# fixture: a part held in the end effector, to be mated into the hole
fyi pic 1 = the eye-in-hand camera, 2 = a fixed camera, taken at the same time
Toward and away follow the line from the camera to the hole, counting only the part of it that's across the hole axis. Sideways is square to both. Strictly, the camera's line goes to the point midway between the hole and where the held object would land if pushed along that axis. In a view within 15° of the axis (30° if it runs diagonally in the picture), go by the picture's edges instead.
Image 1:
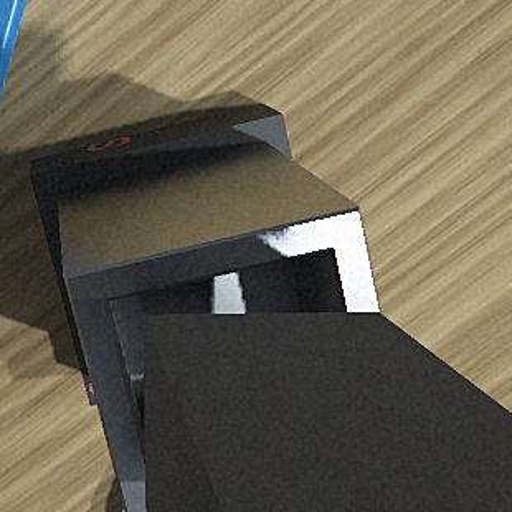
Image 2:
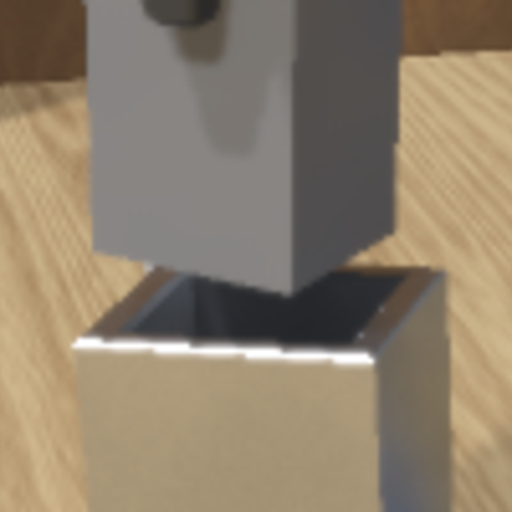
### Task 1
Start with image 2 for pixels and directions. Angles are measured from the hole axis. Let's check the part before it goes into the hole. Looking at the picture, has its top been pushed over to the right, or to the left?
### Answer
Right
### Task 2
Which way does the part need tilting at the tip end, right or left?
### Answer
Right
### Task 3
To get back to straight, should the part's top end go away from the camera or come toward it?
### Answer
Away
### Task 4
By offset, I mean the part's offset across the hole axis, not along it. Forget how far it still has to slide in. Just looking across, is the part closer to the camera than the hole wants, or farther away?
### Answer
farther away
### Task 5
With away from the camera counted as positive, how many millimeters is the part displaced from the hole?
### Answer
0.6 mm
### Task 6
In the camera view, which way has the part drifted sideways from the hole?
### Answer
To the left
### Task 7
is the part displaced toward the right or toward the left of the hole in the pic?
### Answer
toward the left
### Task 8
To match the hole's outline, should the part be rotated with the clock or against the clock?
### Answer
against
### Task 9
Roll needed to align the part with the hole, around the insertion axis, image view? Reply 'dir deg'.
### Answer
ccw 13
